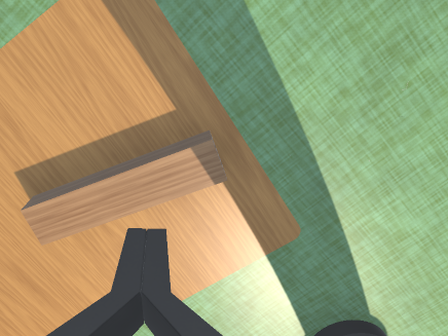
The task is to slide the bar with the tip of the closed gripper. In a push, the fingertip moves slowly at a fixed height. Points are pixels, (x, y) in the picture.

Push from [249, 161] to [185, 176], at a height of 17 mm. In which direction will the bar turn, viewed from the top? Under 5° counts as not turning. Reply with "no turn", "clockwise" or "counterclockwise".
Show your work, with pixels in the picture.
In the picture, it goes mostly left.
The center of mass is at [124, 188].
The push's line passes through the center of mass.
Pushing left, through the center of mass, slides it with almost no turn.
Answer: no turn
